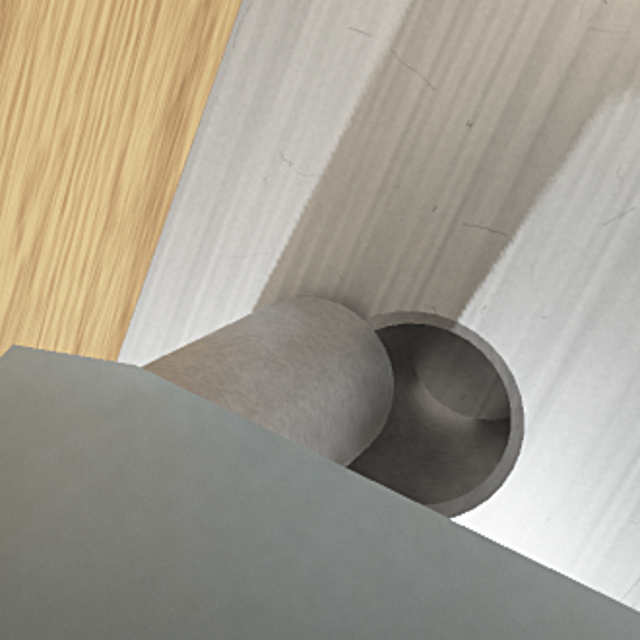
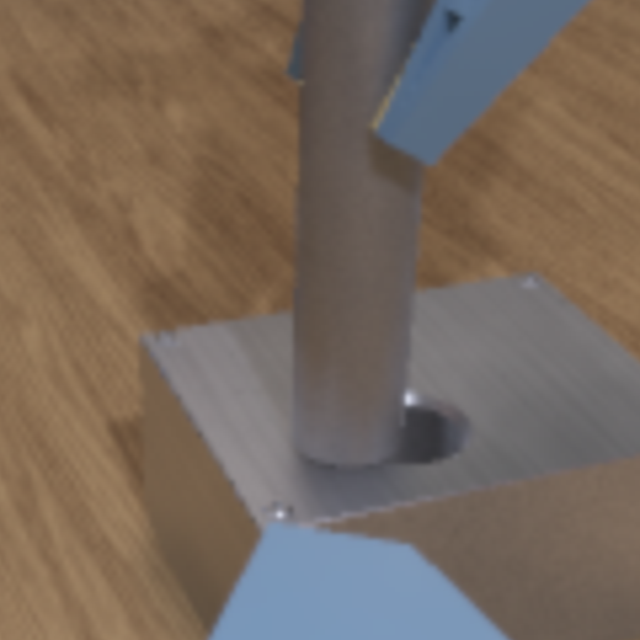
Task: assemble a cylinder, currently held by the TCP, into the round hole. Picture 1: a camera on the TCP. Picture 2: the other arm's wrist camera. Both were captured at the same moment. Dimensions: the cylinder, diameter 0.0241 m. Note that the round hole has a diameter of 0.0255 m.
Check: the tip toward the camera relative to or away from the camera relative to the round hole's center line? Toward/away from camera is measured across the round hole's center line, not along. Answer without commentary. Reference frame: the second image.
Toward
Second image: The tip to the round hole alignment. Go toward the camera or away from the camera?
Away
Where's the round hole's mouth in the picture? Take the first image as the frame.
x=408, y=419
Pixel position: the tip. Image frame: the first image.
x=306, y=383
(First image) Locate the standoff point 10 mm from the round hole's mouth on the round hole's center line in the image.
x=387, y=439
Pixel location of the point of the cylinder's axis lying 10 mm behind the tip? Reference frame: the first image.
x=281, y=400
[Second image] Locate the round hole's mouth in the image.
x=404, y=427
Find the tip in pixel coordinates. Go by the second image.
x=346, y=435
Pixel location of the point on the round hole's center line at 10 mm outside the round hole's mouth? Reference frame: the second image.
x=408, y=387
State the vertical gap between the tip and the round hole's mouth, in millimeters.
1.5
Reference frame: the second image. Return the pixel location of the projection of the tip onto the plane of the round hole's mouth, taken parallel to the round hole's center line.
x=346, y=441
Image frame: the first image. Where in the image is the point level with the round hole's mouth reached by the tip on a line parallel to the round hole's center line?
x=310, y=380
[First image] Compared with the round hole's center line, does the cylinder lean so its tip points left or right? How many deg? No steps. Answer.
0°
